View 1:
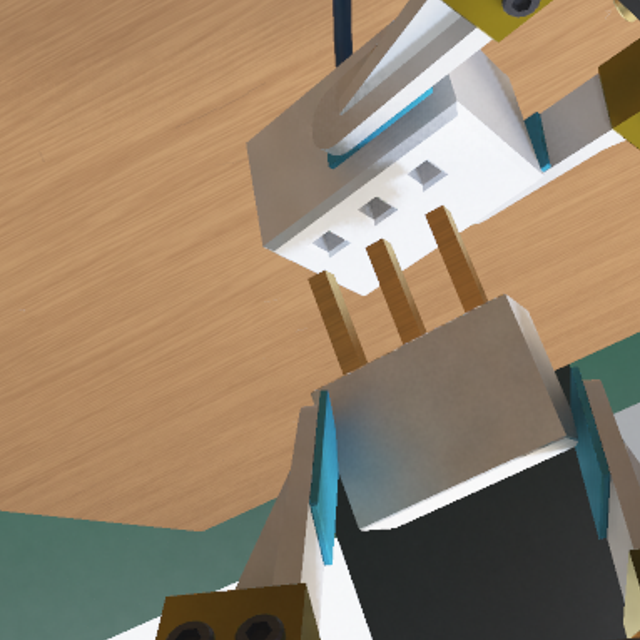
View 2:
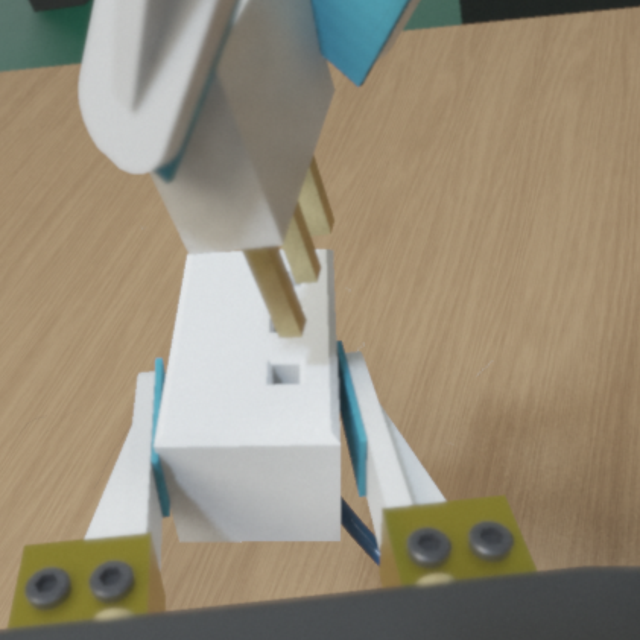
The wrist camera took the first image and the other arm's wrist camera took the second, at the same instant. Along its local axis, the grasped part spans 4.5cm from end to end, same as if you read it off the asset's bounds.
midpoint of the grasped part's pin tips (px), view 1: (378, 245)
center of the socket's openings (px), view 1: (375, 211)
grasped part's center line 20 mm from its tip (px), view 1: (418, 347)
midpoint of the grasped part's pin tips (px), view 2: (308, 275)
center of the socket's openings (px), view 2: (287, 320)
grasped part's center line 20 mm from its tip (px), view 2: (270, 170)
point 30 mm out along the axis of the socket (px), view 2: (276, 165)
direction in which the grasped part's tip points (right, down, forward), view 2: [0.31, 0.68, 0.67]
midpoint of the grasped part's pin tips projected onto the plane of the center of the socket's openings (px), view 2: (310, 325)
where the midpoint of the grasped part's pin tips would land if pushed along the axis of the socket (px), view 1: (366, 197)
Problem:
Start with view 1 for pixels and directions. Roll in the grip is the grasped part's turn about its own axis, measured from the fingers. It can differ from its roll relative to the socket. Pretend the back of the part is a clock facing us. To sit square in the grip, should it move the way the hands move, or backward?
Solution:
It should move the way the hands move, 21°.
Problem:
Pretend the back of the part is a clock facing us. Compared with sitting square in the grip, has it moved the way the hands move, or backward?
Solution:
It has moved backward, 21°.
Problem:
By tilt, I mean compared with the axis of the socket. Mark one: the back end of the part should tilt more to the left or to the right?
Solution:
left
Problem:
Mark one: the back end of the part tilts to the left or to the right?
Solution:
right
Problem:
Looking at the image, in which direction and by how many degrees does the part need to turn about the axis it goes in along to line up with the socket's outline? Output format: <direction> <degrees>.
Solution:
counterclockwise 12
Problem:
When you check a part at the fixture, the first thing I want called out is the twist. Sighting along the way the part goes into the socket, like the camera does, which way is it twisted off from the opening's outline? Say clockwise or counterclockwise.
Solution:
clockwise
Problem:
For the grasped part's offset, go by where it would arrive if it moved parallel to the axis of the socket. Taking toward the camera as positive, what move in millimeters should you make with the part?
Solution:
-4.2 mm
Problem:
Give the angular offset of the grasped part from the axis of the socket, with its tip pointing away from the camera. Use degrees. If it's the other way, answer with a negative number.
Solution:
-12
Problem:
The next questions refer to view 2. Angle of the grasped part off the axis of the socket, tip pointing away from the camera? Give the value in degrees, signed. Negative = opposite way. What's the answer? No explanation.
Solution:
-1
